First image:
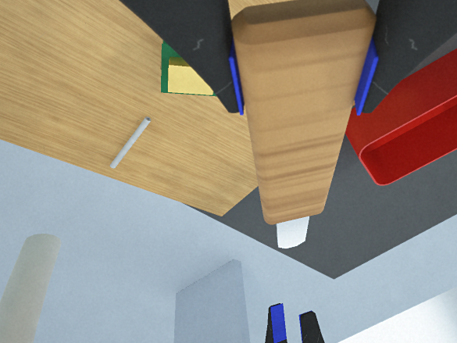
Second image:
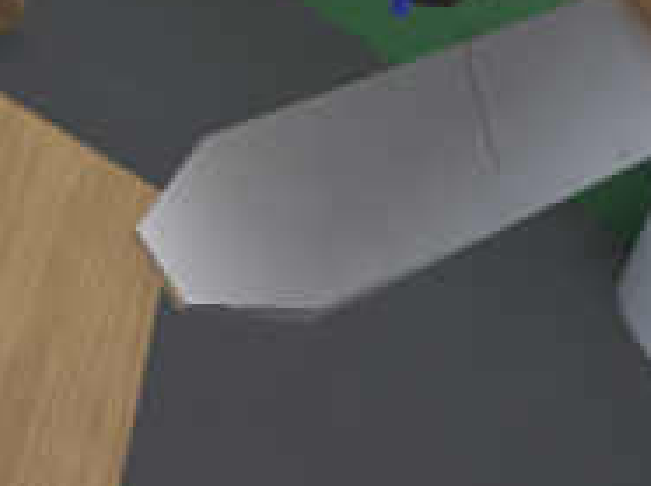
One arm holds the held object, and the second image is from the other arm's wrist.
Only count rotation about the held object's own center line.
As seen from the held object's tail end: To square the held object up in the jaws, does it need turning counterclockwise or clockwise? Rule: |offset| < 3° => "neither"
Clockwise
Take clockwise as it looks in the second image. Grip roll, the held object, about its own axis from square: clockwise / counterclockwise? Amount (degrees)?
13° clockwise
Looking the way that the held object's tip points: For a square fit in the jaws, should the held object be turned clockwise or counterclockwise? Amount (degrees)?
13° clockwise
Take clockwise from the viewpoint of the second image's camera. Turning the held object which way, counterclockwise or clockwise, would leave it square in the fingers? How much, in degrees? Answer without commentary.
13° counterclockwise
